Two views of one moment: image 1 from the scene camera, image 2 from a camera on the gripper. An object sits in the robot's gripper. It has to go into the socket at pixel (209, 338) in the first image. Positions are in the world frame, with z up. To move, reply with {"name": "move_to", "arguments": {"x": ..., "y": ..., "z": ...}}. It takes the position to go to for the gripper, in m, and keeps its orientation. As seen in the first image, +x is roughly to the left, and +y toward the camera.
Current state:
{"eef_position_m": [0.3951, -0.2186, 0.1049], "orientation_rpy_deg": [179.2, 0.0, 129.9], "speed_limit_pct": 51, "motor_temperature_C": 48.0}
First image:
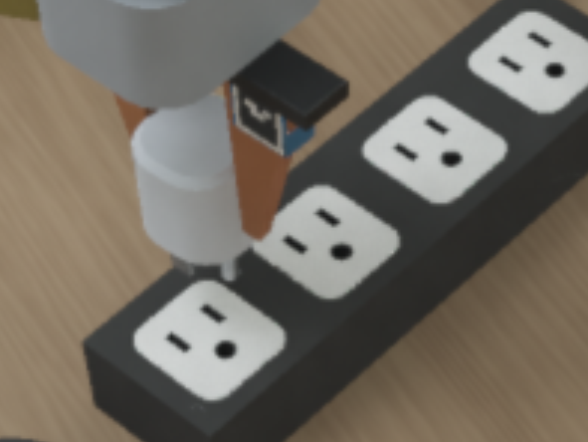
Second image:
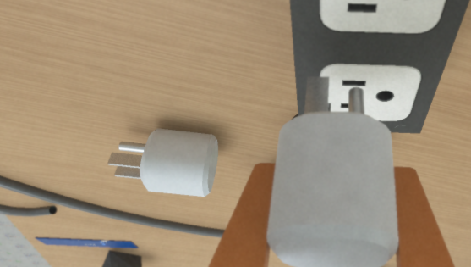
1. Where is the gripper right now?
[0.3951, -0.2186, 0.1049]

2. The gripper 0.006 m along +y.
{"name": "move_to", "arguments": {"x": 0.3951, "y": -0.2126, "z": 0.1049}}

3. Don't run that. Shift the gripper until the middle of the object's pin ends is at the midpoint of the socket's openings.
{"name": "move_to", "arguments": {"x": 0.3988, "y": -0.2016, "z": 0.0957}}
